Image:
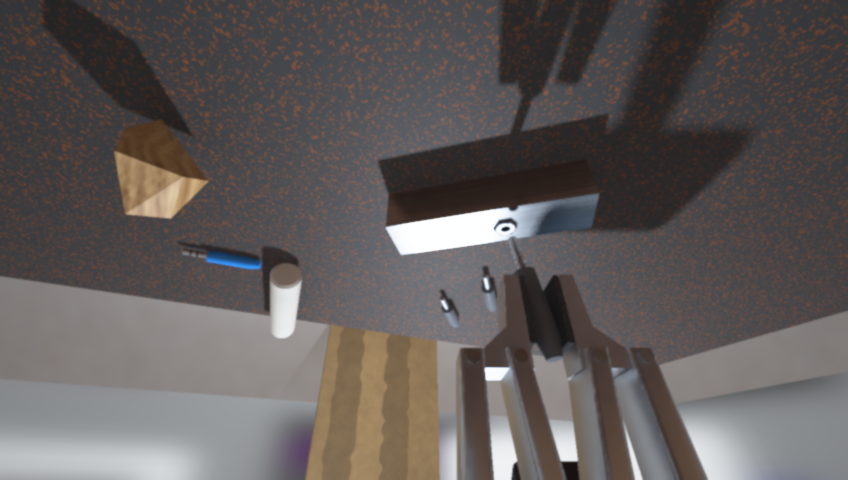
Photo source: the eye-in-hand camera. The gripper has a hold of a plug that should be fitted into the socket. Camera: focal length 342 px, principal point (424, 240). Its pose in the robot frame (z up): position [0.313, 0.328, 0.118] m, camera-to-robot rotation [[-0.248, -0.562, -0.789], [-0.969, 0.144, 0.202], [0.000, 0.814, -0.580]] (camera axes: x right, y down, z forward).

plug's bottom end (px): (511, 237)
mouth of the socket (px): (505, 229)
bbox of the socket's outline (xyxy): [500, 225, 510, 232]
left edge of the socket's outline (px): (500, 230)
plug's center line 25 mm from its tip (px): (529, 287)
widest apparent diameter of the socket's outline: 11 px
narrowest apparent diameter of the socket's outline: 6 px
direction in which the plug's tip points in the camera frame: [-0.13, -0.79, 0.60]
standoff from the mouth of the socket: 6.9 mm
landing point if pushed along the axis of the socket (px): (509, 225)
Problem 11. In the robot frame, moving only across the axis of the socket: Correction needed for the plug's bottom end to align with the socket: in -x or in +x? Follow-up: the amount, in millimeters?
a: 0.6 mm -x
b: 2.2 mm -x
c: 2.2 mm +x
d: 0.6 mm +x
b
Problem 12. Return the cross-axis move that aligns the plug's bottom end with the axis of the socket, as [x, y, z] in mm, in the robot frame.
[-2.2, 1.9, 0.0]
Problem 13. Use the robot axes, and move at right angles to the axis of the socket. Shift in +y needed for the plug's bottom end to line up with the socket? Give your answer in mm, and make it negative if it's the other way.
1.9
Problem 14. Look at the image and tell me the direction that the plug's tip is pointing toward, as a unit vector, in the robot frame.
[0.01, 0.13, -0.99]
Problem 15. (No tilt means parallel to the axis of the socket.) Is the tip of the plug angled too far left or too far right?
Too far left
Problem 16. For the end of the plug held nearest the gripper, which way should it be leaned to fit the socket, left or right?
left
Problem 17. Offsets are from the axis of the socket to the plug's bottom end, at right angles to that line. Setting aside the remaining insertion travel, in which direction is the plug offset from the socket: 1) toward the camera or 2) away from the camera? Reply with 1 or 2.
1
